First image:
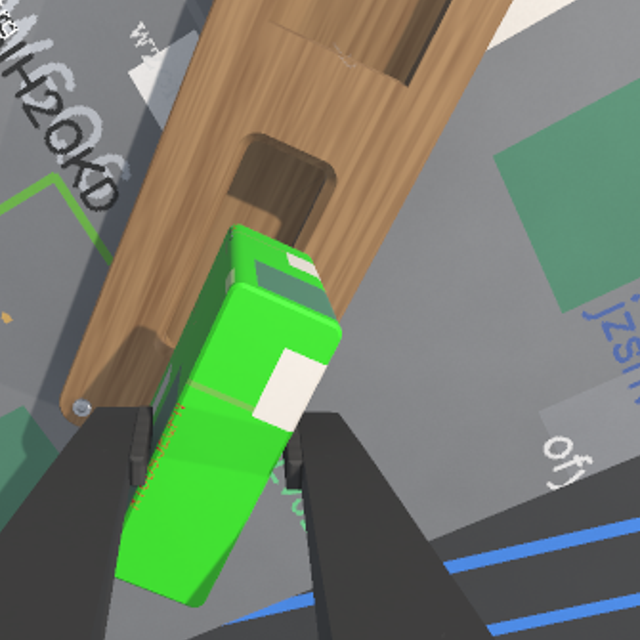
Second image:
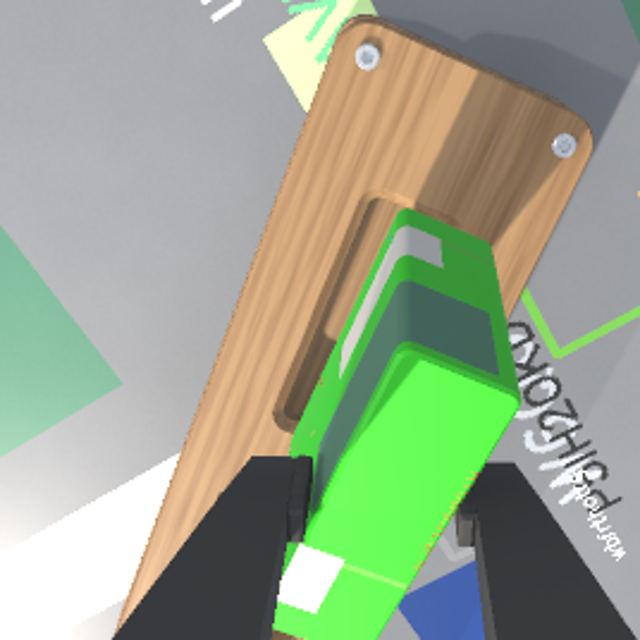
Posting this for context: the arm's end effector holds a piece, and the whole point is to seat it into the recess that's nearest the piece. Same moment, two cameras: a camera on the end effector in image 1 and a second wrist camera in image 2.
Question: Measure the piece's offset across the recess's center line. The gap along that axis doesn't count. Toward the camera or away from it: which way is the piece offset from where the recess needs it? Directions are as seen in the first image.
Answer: Away

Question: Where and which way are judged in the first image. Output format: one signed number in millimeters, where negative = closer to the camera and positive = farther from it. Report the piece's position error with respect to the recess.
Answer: 7.2

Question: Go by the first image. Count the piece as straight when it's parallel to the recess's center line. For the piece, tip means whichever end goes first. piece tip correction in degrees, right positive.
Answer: 2

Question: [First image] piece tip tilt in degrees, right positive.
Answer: -2

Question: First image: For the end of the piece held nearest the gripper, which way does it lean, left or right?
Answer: right

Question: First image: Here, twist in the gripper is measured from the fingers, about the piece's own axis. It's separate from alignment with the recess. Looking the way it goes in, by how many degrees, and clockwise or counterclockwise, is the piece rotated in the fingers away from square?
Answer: It's rotated 23° clockwise away from square.

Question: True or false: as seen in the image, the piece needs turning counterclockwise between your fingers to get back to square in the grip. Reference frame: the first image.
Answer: True

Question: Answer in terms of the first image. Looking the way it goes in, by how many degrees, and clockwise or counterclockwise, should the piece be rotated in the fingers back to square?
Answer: It should be rotated 23° counterclockwise back to square.

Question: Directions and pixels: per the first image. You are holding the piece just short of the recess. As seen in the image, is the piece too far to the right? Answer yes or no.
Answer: No

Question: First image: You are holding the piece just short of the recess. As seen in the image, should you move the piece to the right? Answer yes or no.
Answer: Yes

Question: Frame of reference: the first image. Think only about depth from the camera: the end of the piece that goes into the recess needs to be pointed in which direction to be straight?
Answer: Toward the camera

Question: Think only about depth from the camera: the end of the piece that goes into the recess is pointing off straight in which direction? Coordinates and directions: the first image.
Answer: Away from the camera
